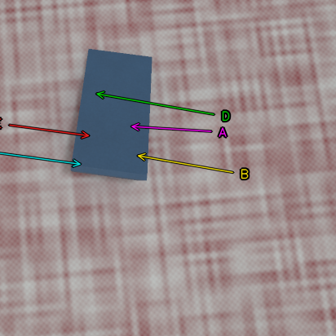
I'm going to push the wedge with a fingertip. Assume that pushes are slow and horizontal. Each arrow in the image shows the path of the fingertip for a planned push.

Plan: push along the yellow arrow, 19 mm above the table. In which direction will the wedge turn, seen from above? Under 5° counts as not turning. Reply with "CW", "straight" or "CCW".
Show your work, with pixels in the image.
The push goes from (232, 172) to (138, 155).
In the image, it goes mostly left.
The center of mass is at (111, 127).
The push's line passes below the center of mass.
Pushing left, below the center of mass, turns it clockwise.
Answer: CW
